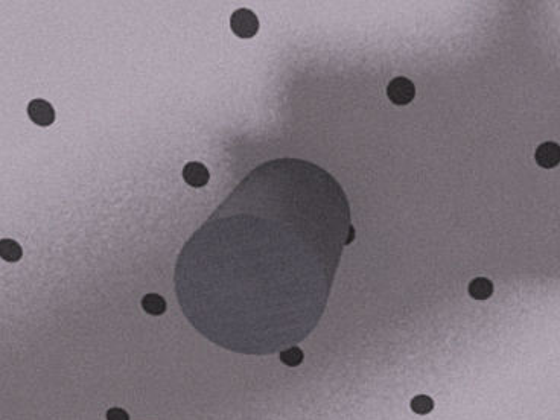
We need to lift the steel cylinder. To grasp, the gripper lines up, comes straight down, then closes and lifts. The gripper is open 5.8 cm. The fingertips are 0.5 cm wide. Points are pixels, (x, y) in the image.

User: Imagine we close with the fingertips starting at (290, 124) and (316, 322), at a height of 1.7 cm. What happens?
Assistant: It's held firmly, and lifts cleanly.
